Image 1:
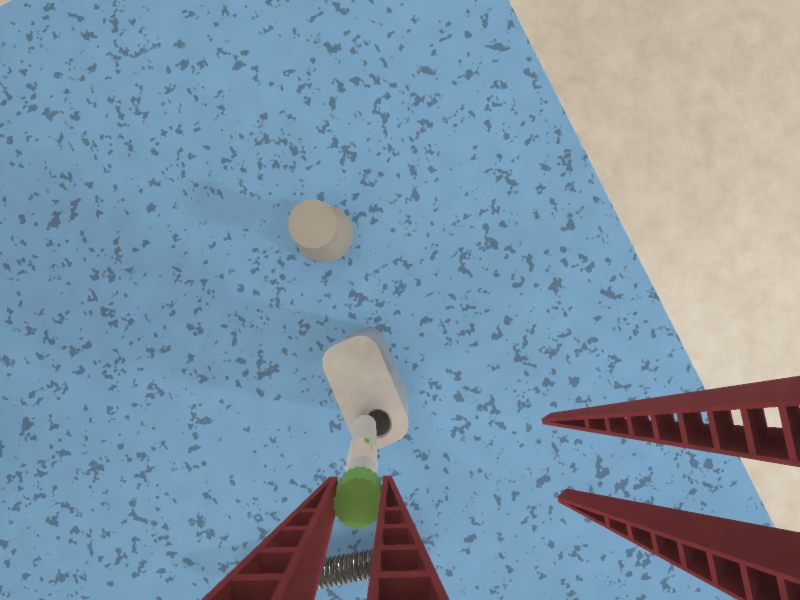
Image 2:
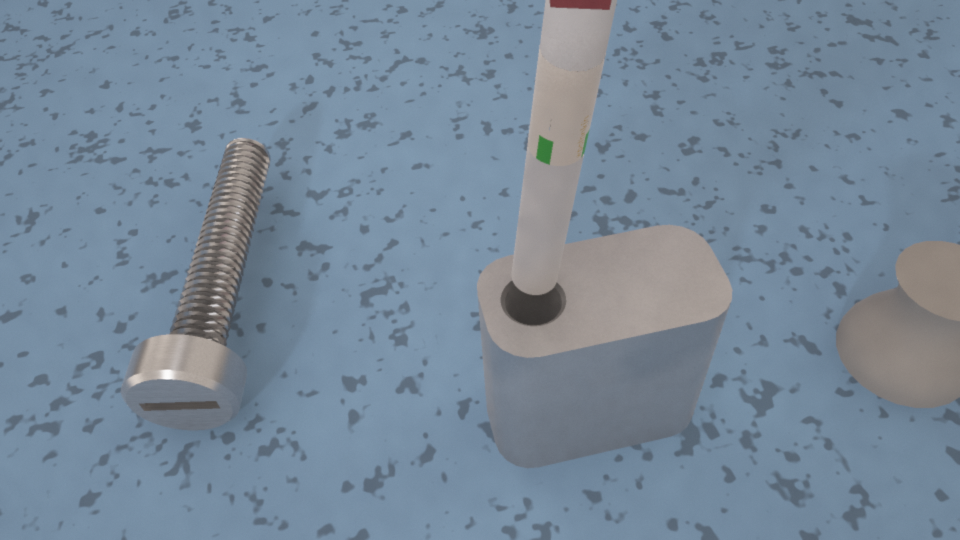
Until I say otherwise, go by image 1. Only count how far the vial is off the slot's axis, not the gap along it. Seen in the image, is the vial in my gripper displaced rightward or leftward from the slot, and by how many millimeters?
Leftward, 6.9 mm

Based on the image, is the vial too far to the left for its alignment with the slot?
Yes

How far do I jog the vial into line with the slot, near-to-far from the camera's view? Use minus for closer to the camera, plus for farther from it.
-2.4 mm

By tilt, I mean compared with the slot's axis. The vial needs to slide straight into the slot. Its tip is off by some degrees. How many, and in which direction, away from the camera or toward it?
6 degrees, away from the camera.

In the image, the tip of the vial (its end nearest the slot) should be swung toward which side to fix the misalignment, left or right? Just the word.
right

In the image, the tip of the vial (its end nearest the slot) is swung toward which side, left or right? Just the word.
left

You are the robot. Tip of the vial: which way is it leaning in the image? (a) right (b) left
b
